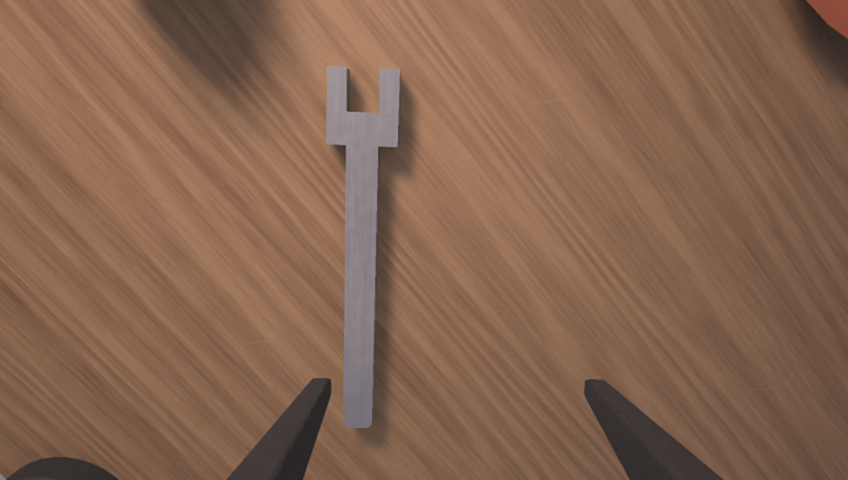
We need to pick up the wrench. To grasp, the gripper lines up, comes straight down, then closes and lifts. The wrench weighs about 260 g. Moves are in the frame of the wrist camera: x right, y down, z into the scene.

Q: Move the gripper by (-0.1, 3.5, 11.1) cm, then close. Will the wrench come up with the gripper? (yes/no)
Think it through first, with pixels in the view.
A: Open fingertips: (370, 384) and (513, 385)
Their height above the table: 0.5 cm
Way in: a finger hits the wrench at (369, 385).
Answer: no

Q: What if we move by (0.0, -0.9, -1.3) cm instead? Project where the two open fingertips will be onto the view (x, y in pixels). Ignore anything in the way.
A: (322, 369) and (599, 370)

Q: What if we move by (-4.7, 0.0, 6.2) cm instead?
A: (255, 342) and (432, 342)

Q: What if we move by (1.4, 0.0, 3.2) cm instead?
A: (382, 359) and (589, 360)

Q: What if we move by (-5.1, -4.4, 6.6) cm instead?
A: (249, 245) and (423, 246)

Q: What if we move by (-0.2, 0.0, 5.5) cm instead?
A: (353, 346) and (536, 346)

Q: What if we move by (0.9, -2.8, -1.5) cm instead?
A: (351, 304) and (633, 305)

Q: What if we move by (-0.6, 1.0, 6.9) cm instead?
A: (348, 359) and (518, 359)
